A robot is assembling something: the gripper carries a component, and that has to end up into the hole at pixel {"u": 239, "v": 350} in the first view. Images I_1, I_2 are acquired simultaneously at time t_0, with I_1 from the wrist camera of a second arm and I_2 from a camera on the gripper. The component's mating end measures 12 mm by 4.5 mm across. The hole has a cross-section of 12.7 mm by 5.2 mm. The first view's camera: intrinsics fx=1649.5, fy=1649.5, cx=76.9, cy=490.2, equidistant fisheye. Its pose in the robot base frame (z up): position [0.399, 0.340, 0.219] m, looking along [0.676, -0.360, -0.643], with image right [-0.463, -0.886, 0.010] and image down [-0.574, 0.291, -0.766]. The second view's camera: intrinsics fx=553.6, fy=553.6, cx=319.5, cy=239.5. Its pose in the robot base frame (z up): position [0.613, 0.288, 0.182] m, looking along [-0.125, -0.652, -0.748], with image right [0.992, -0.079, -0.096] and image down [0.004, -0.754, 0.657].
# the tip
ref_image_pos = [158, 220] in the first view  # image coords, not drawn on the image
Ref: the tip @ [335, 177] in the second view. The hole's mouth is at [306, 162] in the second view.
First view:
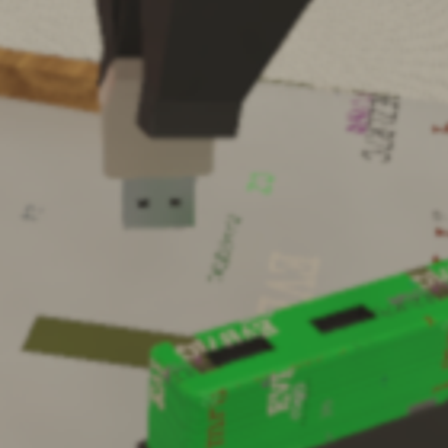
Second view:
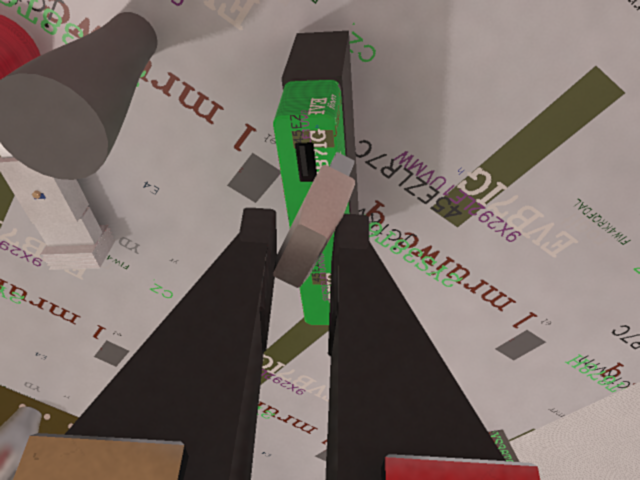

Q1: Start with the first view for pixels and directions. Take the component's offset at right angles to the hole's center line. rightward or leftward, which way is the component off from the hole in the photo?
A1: leftward

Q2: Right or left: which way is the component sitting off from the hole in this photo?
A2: left

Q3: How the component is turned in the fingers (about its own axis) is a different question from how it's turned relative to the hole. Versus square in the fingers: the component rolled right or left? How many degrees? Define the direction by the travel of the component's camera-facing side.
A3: left, 20°

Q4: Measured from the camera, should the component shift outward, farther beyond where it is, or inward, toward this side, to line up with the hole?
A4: Inward

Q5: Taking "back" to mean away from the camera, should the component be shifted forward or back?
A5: forward

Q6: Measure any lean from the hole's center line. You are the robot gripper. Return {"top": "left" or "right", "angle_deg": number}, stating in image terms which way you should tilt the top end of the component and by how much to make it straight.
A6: {"top": "right", "angle_deg": 2}

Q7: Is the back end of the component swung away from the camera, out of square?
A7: No

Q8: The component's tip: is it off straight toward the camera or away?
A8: Away, by 10°.

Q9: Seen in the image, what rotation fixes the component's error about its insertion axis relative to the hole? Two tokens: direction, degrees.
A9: anticlockwise 27

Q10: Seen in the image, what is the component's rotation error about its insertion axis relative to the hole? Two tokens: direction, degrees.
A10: clockwise 27
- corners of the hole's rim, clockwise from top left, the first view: [200, 352], [262, 333], [278, 348], [216, 368]
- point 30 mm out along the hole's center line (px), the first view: [252, 199]
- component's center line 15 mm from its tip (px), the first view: [157, 149]
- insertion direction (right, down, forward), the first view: [-0.01, 0.77, 0.64]
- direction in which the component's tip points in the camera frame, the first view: [0.04, 0.65, 0.76]
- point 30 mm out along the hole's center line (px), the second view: [291, 234]
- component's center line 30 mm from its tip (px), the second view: [300, 254]
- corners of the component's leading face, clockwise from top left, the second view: [336, 151], [355, 160], [333, 201], [315, 193]
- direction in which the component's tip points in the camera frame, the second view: [0.23, -0.55, 0.80]
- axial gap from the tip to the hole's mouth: 2.35 cm
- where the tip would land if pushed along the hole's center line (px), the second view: [342, 124]
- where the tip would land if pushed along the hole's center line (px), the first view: [153, 337]
